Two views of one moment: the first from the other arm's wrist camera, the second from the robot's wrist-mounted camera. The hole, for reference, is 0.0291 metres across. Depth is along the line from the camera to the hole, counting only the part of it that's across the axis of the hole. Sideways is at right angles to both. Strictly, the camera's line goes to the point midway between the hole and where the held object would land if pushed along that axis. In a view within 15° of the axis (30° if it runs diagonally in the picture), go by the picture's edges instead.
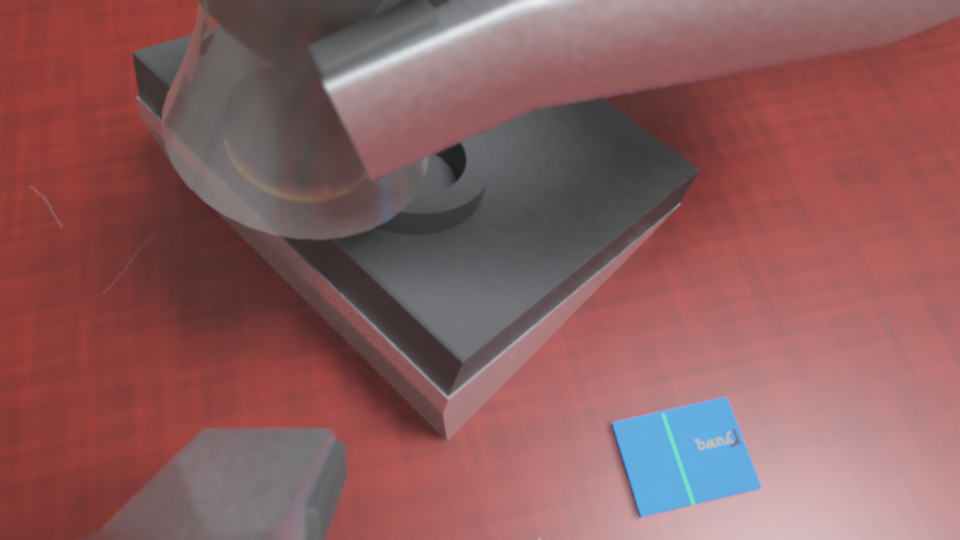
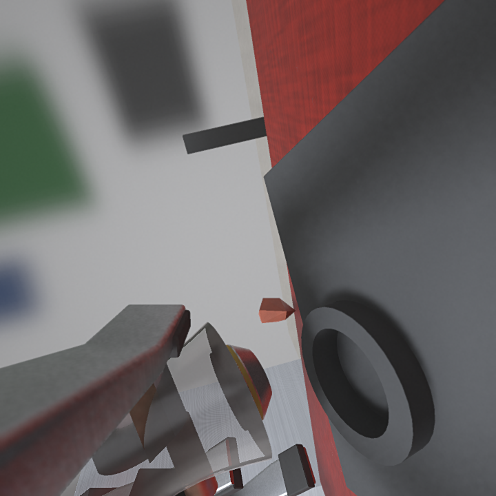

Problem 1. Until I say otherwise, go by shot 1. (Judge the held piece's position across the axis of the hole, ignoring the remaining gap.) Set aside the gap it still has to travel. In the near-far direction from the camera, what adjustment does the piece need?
Move it farther from the camera.
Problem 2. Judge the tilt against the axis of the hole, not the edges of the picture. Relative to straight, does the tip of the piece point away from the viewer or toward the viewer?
away
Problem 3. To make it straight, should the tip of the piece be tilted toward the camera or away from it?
The tip should be tilted 8° toward the camera.
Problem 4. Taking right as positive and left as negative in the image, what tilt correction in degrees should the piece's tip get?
5°
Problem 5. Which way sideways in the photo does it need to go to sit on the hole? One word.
right
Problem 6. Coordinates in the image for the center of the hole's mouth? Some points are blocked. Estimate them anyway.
(407, 150)
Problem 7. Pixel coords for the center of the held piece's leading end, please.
(297, 163)
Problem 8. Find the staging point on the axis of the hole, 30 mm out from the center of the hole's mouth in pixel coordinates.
(430, 40)
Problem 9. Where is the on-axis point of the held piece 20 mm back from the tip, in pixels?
(309, 91)
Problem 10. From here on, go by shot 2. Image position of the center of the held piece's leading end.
(258, 372)
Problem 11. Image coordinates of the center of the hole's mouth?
(344, 380)
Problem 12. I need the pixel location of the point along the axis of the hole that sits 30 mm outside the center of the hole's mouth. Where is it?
(246, 427)
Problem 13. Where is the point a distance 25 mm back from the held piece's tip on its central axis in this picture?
(194, 409)
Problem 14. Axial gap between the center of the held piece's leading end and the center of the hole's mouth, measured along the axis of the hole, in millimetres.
12 mm
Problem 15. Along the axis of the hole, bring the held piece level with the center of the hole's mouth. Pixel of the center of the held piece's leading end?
(287, 360)
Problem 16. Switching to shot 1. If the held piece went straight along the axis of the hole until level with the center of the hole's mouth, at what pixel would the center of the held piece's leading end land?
(295, 206)
